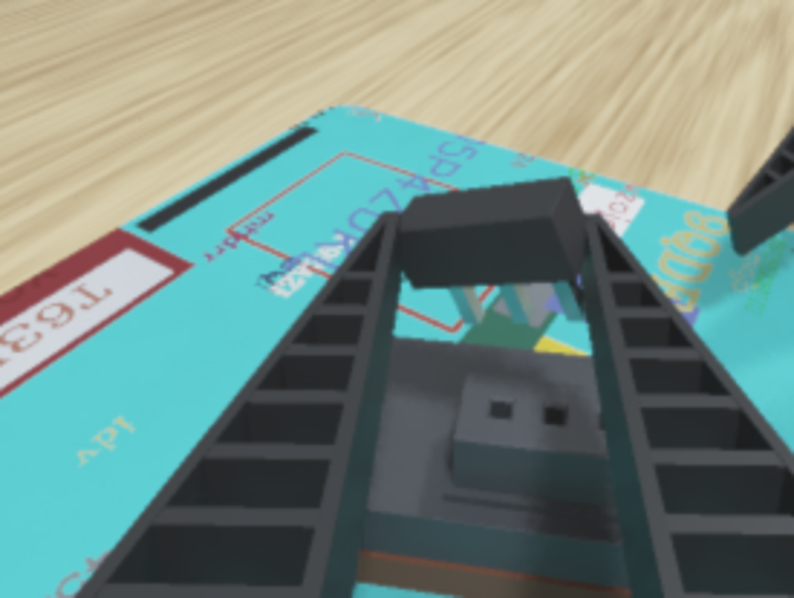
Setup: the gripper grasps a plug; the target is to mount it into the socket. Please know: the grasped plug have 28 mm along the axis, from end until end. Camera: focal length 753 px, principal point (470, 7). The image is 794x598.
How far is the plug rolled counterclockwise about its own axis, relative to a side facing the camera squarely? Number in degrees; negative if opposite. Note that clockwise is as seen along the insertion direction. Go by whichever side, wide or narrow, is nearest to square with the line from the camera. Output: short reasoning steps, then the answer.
Across its lower end, its midline runs from (467, 318) to (586, 315)
Square to the camera, that would run from (463, 347) to (585, 287)
So it's rolled about 35° clockwise
Answer: -35
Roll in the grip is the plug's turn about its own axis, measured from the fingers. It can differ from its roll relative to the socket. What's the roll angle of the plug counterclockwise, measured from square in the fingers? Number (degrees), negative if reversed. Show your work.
Across its lower end, its midline runs from (467, 318) to (586, 315)
Square in the fingers, that would run from (462, 337) to (588, 296)
So it's rolled about 23° clockwise
Answer: -23
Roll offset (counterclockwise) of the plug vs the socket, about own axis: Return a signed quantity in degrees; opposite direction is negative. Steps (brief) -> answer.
Across its lower end, its midline runs from (467, 318) to (586, 315)
Matched to the socket, that would run from (463, 330) to (589, 302)
So it's rolled about 15° clockwise
Answer: -15
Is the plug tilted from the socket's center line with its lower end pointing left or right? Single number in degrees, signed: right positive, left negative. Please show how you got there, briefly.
Lower end at (524, 317)
20 mm back along its center line: (489, 236)
If it were straight, that would be at (526, 234)
The difference has a component of 37.0 px left
At about 5.06 px/mm, that's 37.0 / 5.06 = 7.3 mm
Its top leans asin(7.3 / 20) = 21° that way, so its lower end points right
Answer: 21
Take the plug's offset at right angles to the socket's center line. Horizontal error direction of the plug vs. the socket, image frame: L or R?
L
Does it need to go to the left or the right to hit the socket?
right
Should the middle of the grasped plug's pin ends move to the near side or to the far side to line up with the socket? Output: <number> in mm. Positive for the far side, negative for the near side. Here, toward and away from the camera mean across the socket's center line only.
3.9
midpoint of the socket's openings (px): (554, 413)
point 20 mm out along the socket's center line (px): (556, 341)
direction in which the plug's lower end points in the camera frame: [0.37, 0.90, 0.23]
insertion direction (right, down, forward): [0.01, 0.95, 0.32]
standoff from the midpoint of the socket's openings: 29.2 mm
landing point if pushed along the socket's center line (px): (523, 426)
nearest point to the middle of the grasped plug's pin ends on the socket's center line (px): (558, 306)
